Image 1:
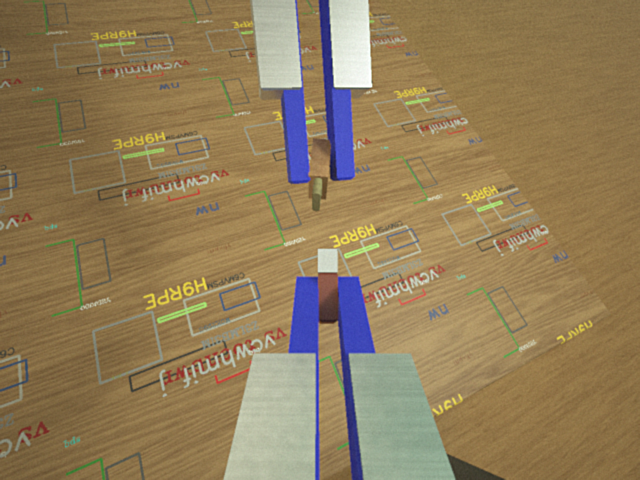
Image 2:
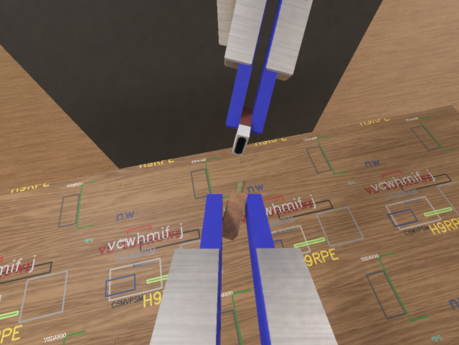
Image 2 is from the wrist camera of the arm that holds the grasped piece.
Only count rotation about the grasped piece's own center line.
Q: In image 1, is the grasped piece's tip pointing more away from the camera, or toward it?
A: Toward

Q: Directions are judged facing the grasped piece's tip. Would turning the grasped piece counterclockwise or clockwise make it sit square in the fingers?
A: Clockwise
